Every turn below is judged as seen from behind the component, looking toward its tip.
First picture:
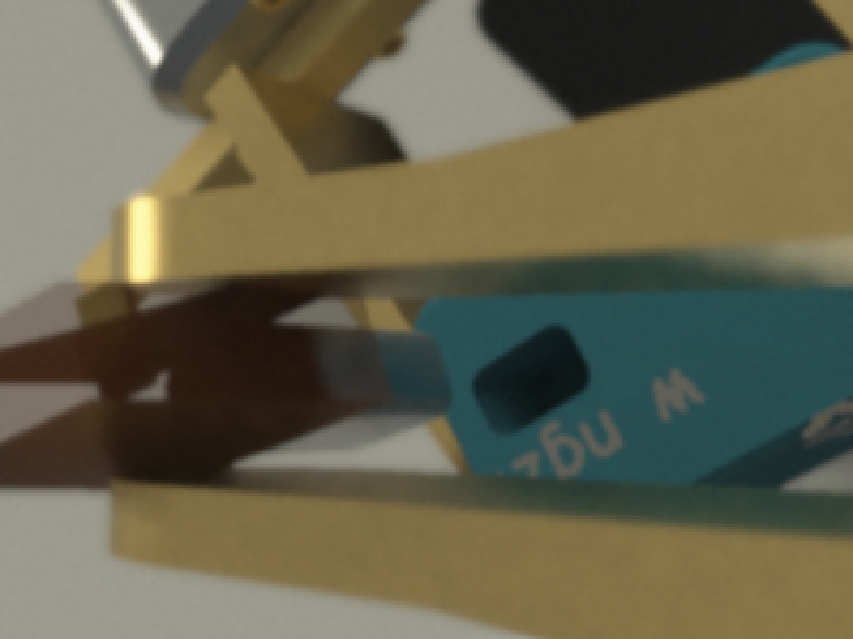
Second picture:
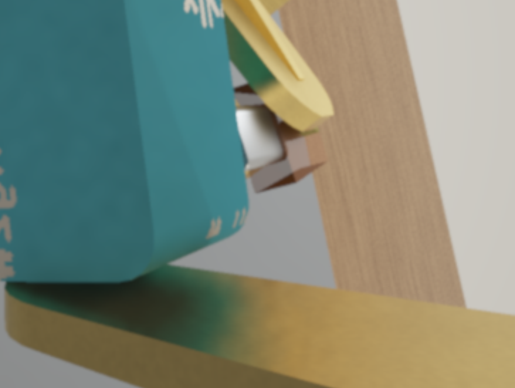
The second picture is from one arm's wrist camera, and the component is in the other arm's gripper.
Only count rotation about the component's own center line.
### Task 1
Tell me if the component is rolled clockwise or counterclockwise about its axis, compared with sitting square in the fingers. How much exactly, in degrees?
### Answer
counterclockwise, 20.0°
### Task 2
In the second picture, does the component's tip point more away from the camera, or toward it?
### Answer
toward
